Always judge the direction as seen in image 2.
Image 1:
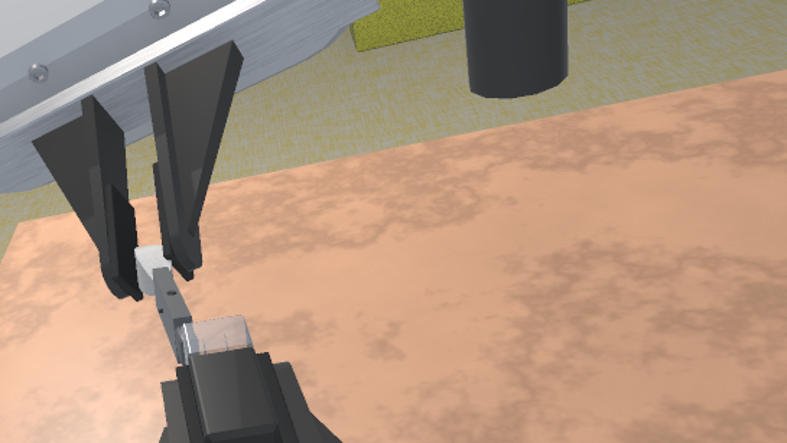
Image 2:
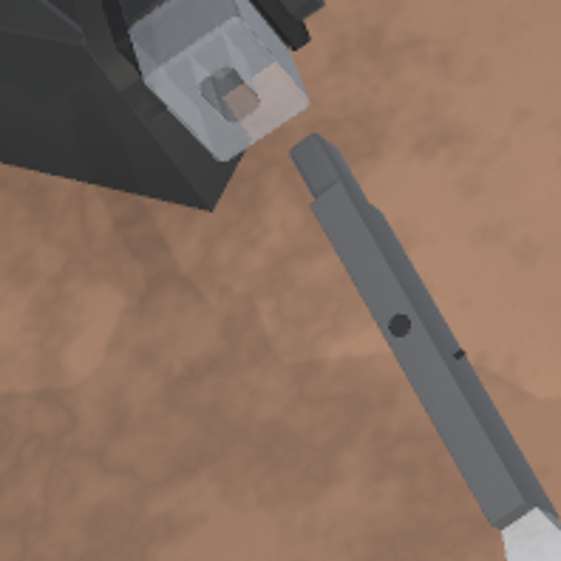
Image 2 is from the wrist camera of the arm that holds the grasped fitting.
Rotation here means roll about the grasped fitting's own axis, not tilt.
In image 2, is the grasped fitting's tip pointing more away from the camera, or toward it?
away
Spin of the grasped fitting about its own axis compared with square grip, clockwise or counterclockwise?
counterclockwise
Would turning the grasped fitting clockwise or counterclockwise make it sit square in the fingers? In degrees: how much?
21.6° clockwise
